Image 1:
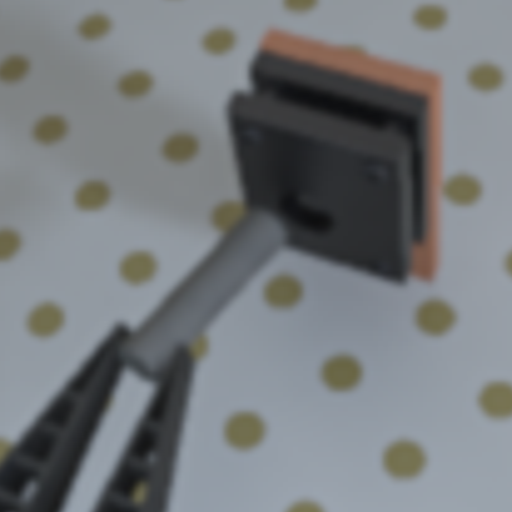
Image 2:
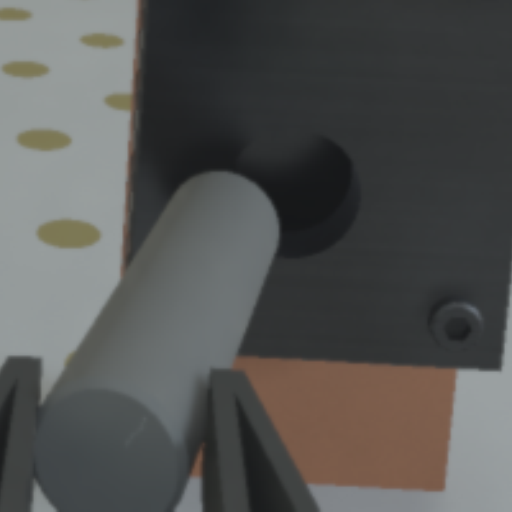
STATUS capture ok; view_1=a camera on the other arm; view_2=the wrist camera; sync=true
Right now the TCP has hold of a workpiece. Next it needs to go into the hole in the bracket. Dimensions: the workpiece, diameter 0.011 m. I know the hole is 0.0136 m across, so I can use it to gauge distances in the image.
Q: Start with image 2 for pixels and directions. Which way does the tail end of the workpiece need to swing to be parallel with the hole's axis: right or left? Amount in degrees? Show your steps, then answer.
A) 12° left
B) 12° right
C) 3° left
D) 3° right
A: Tip at (223, 225)
30 mm back along its center line: (154, 363)
If it were straight, that would be at (246, 401)
The difference has a component of 83.9 px left
At about 13.18 px/mm, that's 83.9 / 13.18 = 6.4 mm
Its tail end leans asin(6.4 / 30) = 12° that way, so its tip points right
So: B
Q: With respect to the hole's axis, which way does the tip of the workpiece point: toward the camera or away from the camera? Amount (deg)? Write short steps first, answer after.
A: Tip at (223, 225)
30 mm back along its center line: (154, 363)
If it were straight, that would be at (246, 401)
The difference has a component of 47.4 px toward the camera
At about 12.21 px/mm, that's 47.4 / 12.21 = 3.9 mm
Its tail end leans asin(3.9 / 30) = 7° that way, so its tip points away from the camera
So: 7° away
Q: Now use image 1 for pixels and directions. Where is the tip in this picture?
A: (268, 224)
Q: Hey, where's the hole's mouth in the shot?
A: (305, 213)
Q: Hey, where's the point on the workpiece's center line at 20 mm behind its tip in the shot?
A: (211, 286)
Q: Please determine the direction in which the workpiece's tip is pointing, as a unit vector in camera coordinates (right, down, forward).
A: [0.58, -0.68, 0.45]
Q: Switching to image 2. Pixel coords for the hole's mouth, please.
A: (292, 194)
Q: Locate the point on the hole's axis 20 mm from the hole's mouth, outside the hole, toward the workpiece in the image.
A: (318, 293)
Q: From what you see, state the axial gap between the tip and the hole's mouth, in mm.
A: 4.7
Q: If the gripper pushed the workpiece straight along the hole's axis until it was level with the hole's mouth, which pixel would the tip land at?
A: (220, 204)
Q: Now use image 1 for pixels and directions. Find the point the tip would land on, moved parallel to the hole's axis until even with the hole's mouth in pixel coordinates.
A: (277, 208)
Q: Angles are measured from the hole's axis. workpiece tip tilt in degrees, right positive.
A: 14
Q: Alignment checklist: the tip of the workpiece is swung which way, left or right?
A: right
